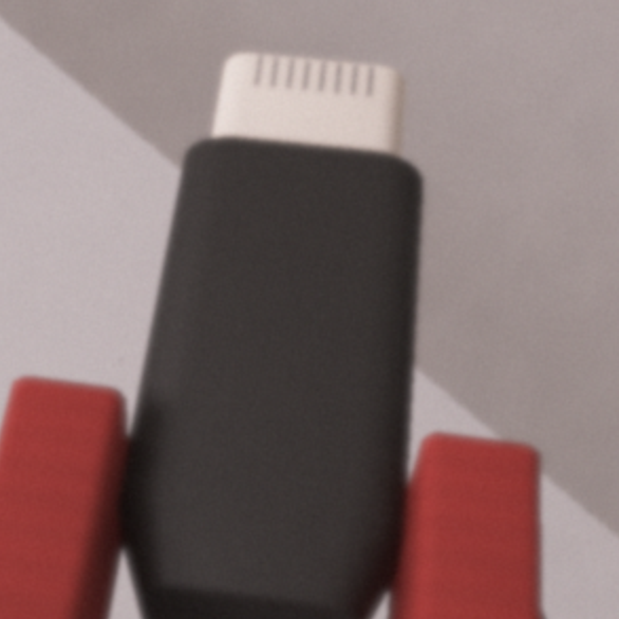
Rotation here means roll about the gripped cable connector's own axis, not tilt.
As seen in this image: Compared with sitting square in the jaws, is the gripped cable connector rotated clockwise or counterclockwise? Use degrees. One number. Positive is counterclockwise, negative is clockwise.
2
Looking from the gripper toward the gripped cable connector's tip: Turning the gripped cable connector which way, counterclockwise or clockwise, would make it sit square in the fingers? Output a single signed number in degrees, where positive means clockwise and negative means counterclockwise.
2
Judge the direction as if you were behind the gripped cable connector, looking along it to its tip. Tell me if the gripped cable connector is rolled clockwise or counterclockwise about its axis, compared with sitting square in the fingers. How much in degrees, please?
2° counterclockwise
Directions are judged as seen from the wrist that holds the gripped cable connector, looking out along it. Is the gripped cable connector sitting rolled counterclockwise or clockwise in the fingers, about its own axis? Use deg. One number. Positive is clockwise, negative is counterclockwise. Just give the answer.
-2
